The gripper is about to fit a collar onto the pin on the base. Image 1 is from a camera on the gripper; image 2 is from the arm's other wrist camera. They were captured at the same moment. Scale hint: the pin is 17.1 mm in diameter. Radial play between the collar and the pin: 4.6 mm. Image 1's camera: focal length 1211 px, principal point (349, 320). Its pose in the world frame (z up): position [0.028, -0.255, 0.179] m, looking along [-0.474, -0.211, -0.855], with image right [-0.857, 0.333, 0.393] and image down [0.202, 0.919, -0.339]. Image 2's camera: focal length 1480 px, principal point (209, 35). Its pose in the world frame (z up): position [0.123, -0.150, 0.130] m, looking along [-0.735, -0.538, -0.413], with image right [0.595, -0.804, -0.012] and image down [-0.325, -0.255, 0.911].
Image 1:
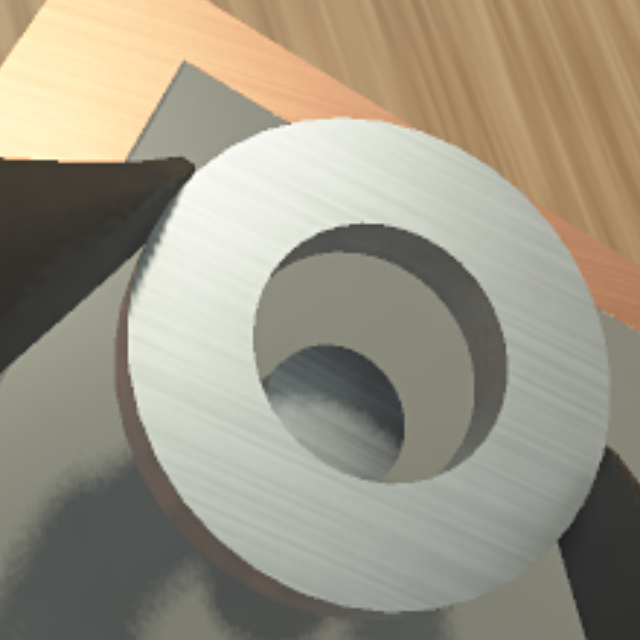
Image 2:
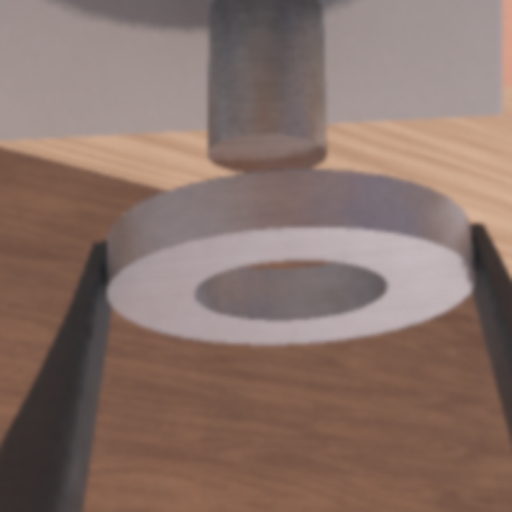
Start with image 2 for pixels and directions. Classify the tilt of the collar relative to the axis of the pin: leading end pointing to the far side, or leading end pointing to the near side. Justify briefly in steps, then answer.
If it were straight, the collar would be seen about 73° from end-on
It's seen about 70° from end-on
Its tail end leans 73 - 70 = 3° to the near side, so its leading end points to the far side
Answer: far side
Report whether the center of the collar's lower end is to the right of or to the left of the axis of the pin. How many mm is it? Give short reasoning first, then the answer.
Leading end at (287, 237), pin at (267, 155)
Gap along the axis ≈ 12.2 mm
Pushed straight on, it lands at (287, 154)
Its miss has a component of 20.0 px right
Scale that way ≈ 7.07 px/mm
Offset = 20.0 / 7.07 = 2.8 mm
Answer: 2.8 mm right
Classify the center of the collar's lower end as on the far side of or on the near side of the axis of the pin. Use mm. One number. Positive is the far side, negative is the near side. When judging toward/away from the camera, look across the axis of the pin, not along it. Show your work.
Image 2: leading end at (287, 237), pin at (267, 155)
Image 1: leading end at (357, 371), pin at (335, 417)
Let g be the gap along the axis, d the offset away from image 2's camera, and s the offset to the right in image 2
s ≈ 2.8 mm
In image 2 it looks 11.3 mm out along the axis: 0.94 g + 0.34 d = 11.3
In image 1 it looks 4.5 mm out along the axis: 0.47 g + 0.82 d - 0.32 s = 4.5
Solving: g = 12.2 mm, d = -0.4 mm
Answer: -0.4
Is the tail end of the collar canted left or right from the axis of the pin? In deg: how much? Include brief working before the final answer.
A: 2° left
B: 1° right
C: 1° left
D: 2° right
Leading end at (287, 237)
10 mm back along its center line: (291, 308)
If it were straight, that would be at (288, 309)
The difference has a component of 3.1 px right
At about 7.41 px/mm, that's 3.1 / 7.41 = 0.4 mm
Its tail end leans asin(0.4 / 10) = 2° that way, so its leading end points left
Answer: D
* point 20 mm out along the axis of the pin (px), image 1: (414, 361)
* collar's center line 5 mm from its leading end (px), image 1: (374, 357)
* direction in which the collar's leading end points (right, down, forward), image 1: [-0.33, 0.32, 0.89]
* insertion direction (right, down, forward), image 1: [-0.39, 0.34, 0.85]
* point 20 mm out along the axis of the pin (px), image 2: (267, 294)
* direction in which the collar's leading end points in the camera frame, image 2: [-0.03, -0.88, 0.47]
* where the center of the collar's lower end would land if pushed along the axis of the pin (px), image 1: (313, 405)
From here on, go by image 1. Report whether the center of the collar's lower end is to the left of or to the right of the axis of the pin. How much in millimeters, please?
2.6 mm left
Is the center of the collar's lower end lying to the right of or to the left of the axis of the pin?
left
